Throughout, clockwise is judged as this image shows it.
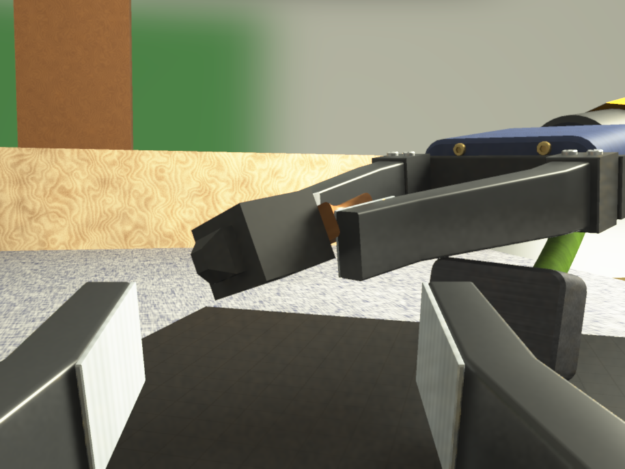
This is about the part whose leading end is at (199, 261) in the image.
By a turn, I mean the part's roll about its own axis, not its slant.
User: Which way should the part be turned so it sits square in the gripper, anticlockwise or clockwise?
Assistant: Clockwise

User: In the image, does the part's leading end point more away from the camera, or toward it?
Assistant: Toward

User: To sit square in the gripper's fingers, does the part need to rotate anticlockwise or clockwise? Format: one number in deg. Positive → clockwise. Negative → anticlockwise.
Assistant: 21.5
